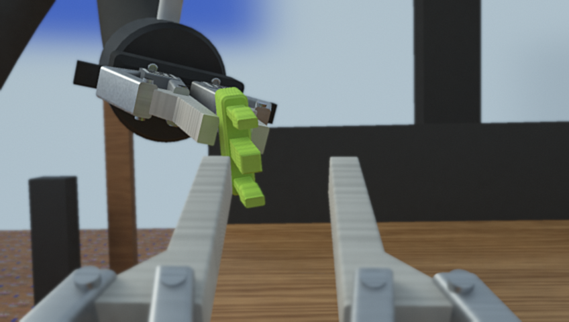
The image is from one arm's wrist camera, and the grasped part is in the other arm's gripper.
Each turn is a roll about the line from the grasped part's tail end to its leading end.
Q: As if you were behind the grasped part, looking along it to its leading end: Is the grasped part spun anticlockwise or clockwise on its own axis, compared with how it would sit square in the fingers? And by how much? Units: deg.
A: clockwise, 20 degrees
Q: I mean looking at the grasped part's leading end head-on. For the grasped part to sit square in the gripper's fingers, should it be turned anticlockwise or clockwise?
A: clockwise
